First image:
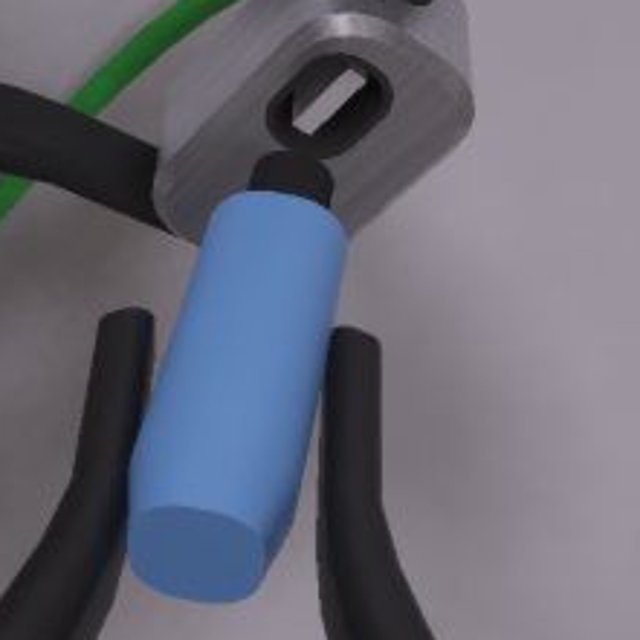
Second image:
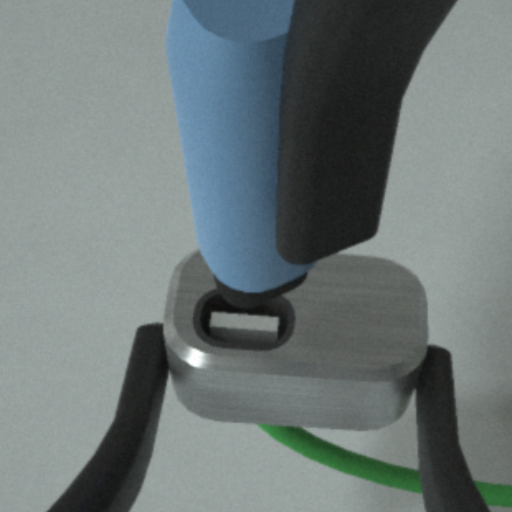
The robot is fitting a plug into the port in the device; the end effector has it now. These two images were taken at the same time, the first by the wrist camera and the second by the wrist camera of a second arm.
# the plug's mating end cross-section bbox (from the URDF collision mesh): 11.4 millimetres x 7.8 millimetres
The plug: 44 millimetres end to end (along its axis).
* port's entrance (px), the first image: (328, 107)
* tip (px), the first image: (291, 200)
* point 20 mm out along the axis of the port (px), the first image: (323, 247)
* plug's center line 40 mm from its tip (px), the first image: (205, 519)
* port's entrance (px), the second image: (244, 318)
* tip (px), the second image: (261, 273)
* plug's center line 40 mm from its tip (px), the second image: (254, 22)
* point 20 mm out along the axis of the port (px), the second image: (242, 220)
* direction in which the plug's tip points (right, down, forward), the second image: [-0.12, 0.39, 0.91]
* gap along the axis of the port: 13 mm
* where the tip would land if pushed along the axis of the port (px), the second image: (261, 333)
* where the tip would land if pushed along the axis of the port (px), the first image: (296, 111)
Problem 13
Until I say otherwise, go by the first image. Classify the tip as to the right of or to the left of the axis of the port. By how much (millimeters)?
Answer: left, 3 mm
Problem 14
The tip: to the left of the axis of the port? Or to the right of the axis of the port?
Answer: left
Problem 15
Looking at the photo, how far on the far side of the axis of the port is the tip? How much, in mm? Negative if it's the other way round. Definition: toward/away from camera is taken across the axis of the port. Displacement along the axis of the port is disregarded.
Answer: 1
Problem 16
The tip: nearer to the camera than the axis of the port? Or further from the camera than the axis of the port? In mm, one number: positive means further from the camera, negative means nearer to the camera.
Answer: 1
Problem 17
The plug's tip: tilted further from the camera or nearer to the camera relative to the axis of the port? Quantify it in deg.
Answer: further, 5°
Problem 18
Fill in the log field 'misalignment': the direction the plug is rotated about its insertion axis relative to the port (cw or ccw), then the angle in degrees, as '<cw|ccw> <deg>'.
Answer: ccw 33
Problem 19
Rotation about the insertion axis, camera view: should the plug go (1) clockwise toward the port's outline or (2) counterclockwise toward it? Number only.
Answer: 1
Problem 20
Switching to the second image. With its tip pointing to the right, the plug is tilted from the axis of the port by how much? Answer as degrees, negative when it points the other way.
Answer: 1
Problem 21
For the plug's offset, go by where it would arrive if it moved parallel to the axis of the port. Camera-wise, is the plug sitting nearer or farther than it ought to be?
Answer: nearer
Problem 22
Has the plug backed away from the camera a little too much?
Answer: No
